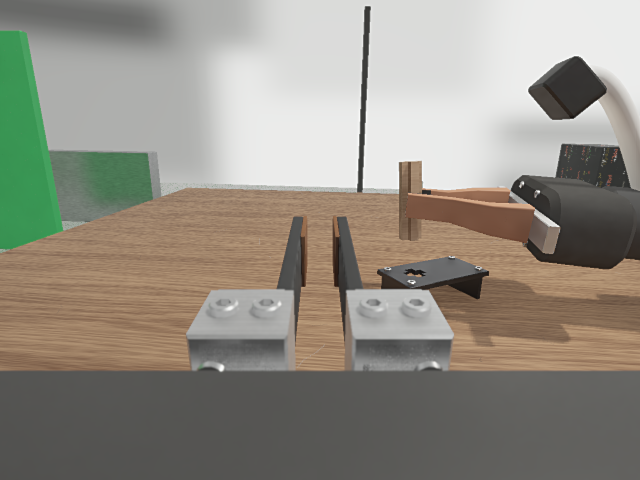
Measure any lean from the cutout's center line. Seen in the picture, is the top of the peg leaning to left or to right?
left

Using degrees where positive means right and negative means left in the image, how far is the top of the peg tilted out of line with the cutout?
-5°

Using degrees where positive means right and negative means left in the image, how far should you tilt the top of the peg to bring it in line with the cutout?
5°

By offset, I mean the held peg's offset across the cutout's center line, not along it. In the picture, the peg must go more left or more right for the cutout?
More right

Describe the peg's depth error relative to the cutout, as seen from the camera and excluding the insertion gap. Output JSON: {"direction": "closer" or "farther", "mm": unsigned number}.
{"direction": "farther", "mm": 8}

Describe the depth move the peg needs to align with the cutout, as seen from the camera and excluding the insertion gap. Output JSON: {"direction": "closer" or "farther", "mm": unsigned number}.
{"direction": "closer", "mm": 8}
